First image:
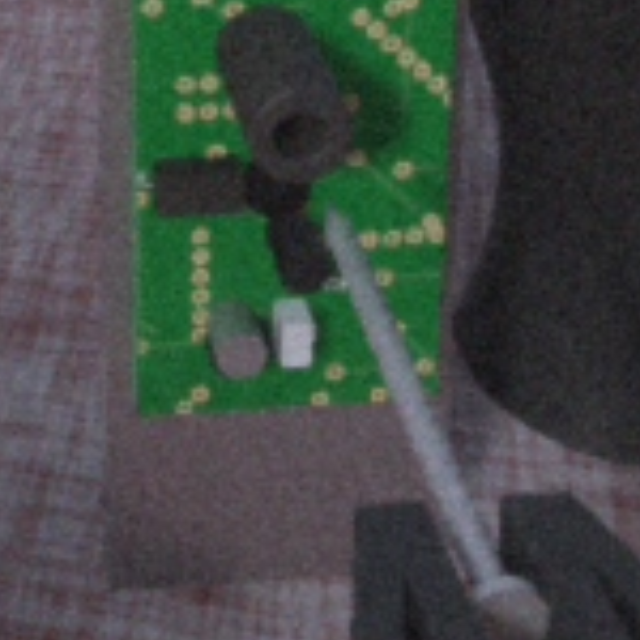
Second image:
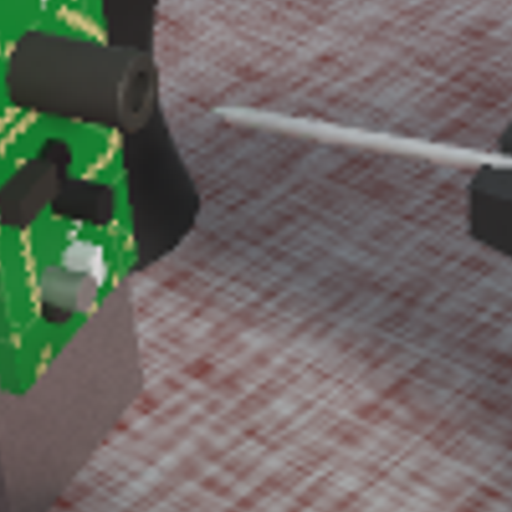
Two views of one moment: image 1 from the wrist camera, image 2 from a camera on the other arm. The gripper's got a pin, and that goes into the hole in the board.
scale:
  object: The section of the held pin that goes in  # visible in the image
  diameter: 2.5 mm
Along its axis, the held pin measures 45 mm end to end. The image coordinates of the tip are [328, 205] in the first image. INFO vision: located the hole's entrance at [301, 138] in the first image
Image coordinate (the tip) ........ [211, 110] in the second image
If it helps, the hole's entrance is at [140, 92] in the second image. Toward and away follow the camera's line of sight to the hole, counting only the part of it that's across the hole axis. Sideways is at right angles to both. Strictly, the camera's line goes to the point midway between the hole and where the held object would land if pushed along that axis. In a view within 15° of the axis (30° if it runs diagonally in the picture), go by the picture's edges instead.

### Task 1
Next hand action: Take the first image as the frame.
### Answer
It's lined up and straight, so guide it straight in.
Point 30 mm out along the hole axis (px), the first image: [395, 355]
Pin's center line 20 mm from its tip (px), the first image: [394, 359]
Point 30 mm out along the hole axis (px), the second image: [365, 136]
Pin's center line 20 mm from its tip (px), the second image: [363, 140]
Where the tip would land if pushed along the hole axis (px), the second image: [141, 96]
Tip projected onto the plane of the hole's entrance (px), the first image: [302, 143]
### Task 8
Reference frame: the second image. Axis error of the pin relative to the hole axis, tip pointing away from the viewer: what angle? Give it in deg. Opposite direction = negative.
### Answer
0.0
